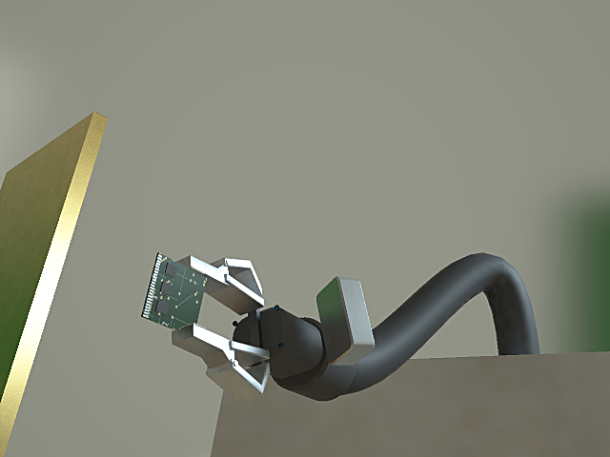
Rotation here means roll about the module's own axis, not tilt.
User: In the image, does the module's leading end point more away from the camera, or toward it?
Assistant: Toward

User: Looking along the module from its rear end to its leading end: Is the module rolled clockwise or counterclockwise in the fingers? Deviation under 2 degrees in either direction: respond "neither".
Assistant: Counterclockwise

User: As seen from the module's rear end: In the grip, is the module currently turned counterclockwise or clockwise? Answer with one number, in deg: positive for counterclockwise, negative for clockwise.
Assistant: 19

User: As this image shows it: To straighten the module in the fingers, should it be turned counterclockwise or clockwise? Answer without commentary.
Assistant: Counterclockwise
